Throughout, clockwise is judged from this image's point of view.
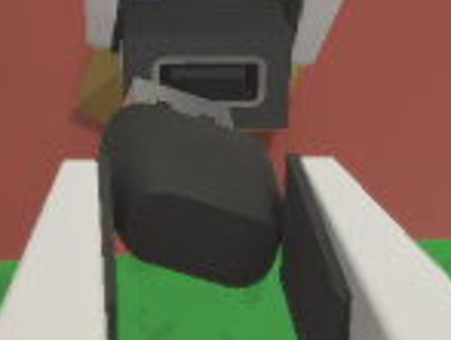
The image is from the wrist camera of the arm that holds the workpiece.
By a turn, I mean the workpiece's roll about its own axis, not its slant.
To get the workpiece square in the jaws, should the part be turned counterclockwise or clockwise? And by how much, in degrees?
counterclockwise, 20°

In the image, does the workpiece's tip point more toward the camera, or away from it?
away
